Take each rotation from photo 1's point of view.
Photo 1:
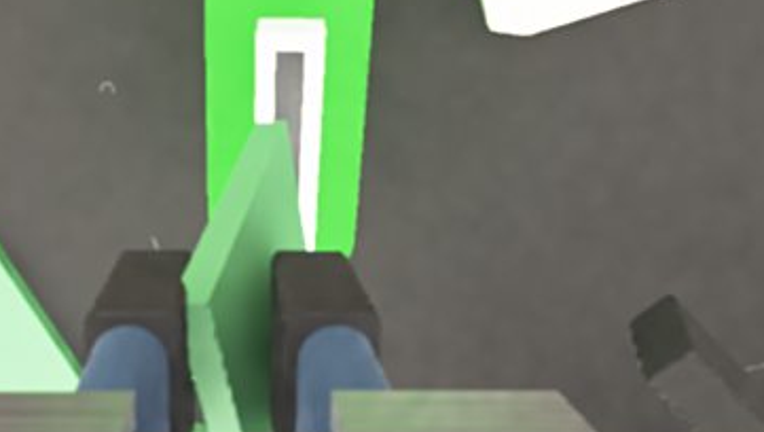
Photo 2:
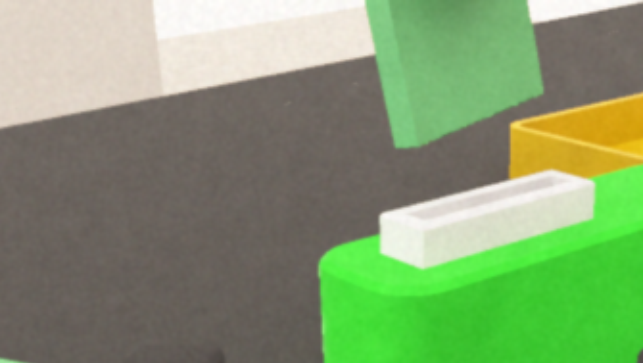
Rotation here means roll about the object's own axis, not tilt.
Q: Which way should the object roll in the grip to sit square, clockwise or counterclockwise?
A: Clockwise
